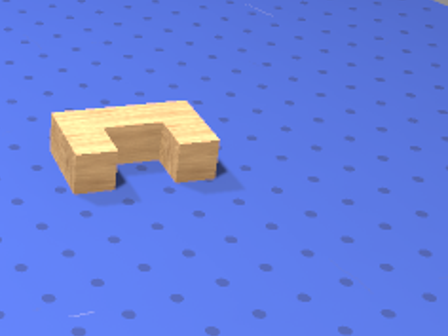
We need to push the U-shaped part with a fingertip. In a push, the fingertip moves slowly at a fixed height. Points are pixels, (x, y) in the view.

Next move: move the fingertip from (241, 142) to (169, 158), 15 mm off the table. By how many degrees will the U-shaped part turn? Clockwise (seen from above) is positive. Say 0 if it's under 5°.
23
